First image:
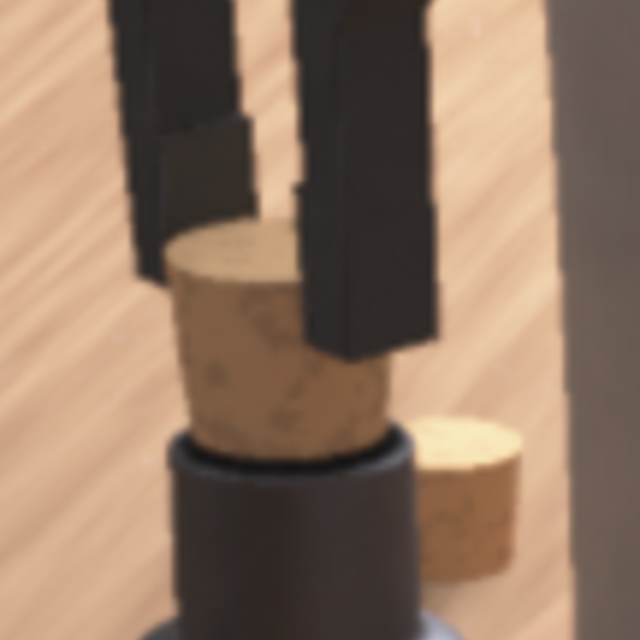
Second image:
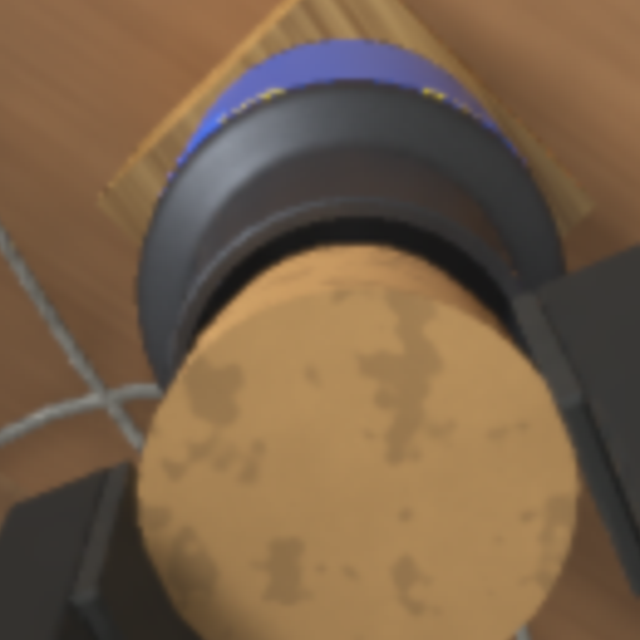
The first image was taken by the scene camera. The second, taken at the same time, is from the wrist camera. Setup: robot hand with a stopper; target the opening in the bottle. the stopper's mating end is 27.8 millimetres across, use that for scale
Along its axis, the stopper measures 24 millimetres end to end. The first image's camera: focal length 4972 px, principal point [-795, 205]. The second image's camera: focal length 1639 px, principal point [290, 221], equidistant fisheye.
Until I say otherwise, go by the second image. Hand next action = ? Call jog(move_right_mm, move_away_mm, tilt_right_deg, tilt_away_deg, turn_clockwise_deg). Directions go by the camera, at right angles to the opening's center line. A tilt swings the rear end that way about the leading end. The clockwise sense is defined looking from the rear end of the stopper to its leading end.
jog(0.4, -0.2, 0, 0, 0)
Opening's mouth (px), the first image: [290, 441]
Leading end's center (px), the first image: [288, 427]
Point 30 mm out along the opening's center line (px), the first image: [282, 220]
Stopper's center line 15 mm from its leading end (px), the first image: [284, 317]
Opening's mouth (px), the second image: [357, 387]
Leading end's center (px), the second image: [353, 395]
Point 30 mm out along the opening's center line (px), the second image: [365, 523]
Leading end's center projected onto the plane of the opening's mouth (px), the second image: [353, 389]
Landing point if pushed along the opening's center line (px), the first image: [288, 440]
